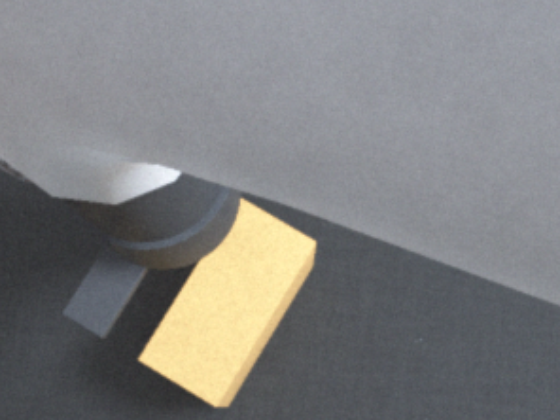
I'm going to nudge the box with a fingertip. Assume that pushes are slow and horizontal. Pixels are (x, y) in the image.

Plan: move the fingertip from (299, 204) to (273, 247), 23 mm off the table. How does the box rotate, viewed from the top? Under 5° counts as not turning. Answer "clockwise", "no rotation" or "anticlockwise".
no rotation
